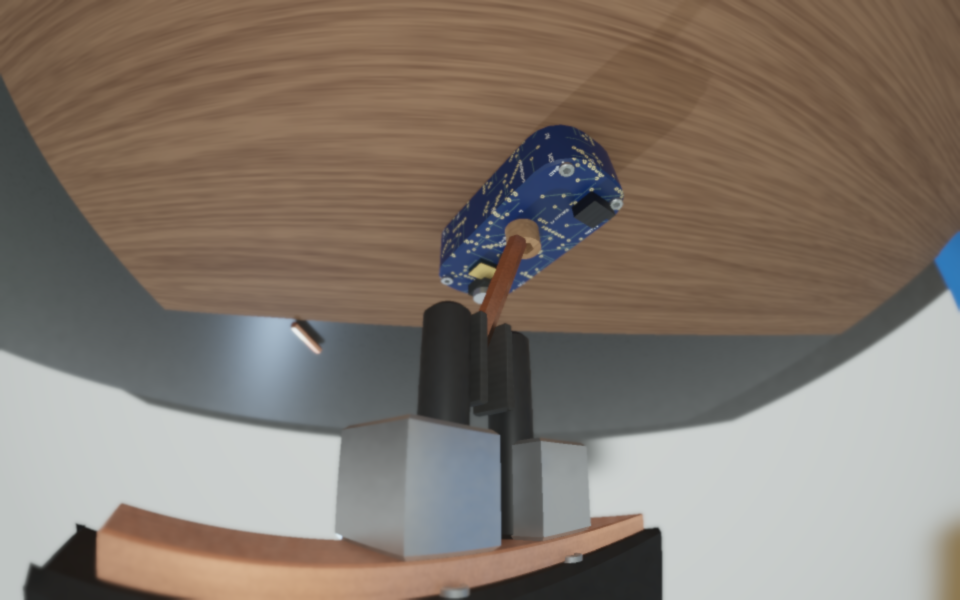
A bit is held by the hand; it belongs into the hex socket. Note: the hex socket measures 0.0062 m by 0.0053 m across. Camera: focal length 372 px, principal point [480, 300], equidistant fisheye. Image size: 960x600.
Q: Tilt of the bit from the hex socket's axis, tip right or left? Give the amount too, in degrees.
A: 21 degrees right
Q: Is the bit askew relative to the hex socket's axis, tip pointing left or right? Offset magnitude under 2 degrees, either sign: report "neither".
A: right
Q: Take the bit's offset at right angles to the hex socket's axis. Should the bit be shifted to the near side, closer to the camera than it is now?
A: No
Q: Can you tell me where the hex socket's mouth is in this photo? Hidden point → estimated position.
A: [523, 248]
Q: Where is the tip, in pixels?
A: [518, 240]
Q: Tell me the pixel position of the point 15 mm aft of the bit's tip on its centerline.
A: [501, 282]
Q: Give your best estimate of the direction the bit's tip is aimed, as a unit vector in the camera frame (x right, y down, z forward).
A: [0.34, -0.81, 0.49]
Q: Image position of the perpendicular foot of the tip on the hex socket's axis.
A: [524, 258]
